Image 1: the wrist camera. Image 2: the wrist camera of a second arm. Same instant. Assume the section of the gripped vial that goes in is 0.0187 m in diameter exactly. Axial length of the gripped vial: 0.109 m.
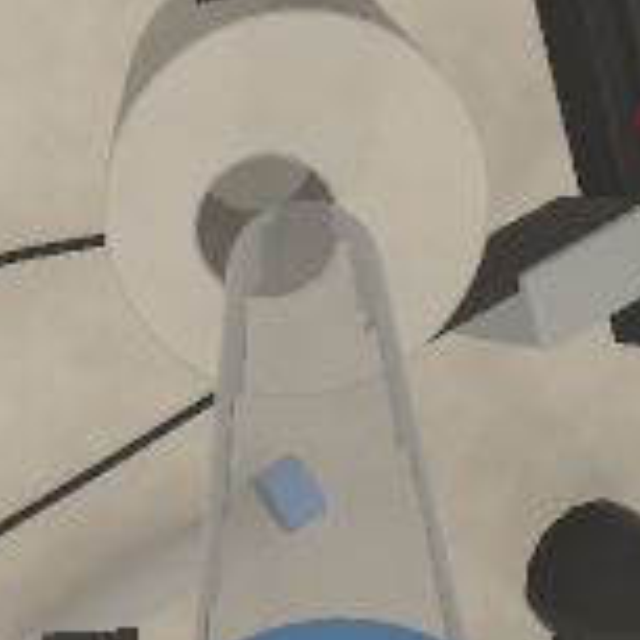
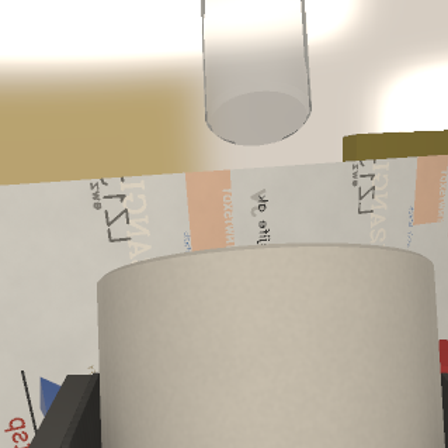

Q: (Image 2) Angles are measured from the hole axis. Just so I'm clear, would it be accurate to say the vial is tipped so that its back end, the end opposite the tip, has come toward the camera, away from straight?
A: No
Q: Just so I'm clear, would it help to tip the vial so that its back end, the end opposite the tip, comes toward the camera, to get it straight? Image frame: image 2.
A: Yes
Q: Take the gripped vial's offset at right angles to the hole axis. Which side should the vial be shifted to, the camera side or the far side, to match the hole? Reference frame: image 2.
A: The far side, 3.3 mm.
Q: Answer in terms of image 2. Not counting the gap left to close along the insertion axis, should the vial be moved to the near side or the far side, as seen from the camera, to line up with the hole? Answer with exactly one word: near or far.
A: far
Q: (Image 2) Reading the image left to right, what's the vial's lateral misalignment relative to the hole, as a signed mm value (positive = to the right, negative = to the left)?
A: +1.9 mm
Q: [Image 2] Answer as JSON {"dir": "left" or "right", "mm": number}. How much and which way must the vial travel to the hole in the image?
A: {"dir": "left", "mm": 1.9}
